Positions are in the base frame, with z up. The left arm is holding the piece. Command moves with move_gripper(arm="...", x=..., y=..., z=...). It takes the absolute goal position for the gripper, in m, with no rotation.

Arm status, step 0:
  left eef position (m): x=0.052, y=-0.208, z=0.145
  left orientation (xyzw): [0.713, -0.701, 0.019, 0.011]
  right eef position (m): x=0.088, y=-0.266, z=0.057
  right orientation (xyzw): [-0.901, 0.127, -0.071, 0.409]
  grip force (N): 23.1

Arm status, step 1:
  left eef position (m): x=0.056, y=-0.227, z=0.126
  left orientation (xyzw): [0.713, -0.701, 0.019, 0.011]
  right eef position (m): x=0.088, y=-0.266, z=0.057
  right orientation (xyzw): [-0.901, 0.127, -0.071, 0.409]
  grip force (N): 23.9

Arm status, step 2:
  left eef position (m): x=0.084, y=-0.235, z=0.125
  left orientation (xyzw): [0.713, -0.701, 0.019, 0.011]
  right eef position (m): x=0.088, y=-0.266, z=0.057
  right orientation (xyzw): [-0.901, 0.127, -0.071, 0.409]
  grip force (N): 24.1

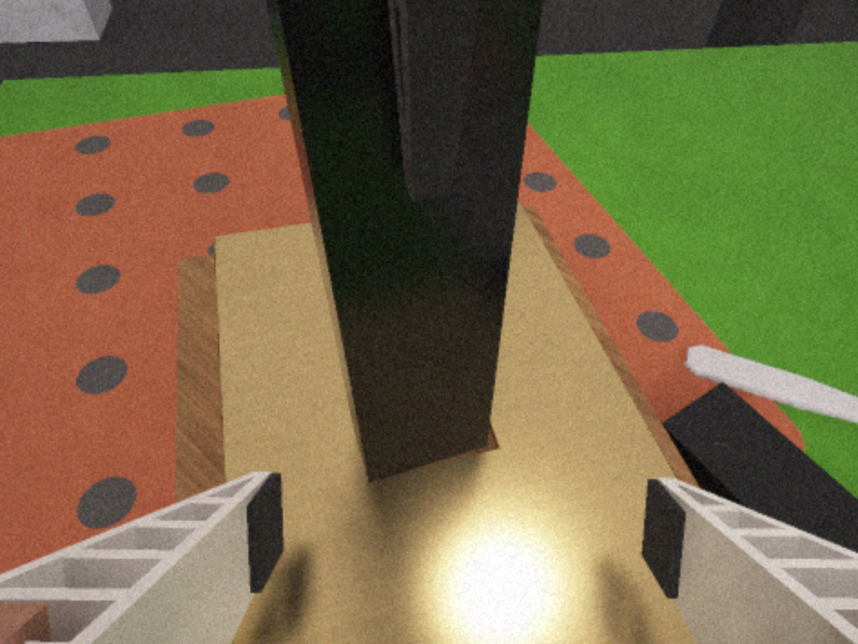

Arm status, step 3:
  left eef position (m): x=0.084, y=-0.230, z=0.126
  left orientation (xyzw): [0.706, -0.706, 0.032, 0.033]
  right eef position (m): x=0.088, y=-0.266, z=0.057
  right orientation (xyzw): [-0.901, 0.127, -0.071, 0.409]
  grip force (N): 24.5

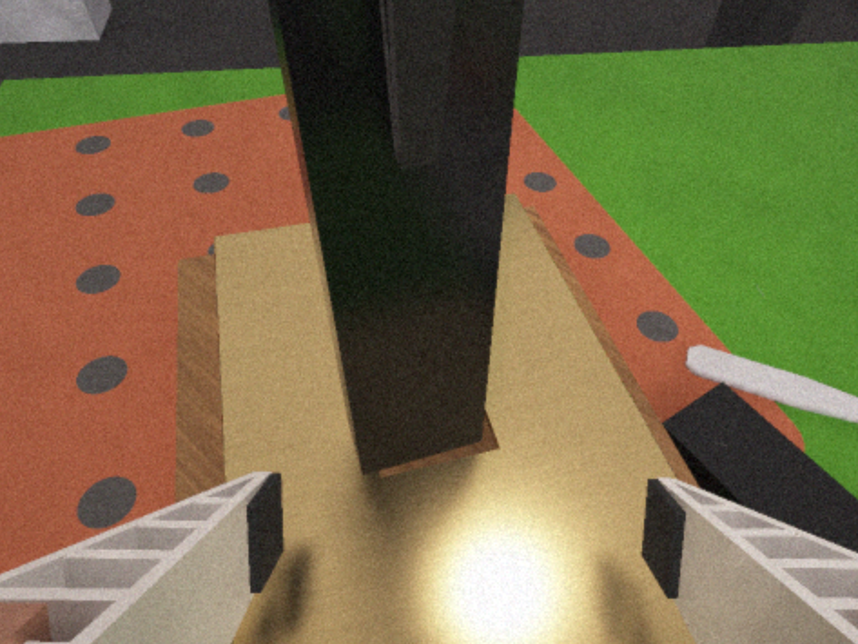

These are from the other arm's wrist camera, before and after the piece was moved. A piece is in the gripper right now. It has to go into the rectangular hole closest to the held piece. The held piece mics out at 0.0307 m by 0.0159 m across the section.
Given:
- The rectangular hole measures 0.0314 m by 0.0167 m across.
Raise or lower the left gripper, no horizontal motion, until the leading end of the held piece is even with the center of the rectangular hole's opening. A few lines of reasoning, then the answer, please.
Now at x=0.084, y=-0.230, z=0.126
Move by x=0.000, y=0.000, z=-0.004
x: 0.084 + 0.000 = 0.084
y: -0.230 + 0.000 = -0.230
z: 0.126 - 0.004 = 0.122
Answer: move_gripper(arm="left", x=0.084, y=-0.230, z=0.122)
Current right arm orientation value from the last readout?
[-0.901, 0.127, -0.071, 0.409]
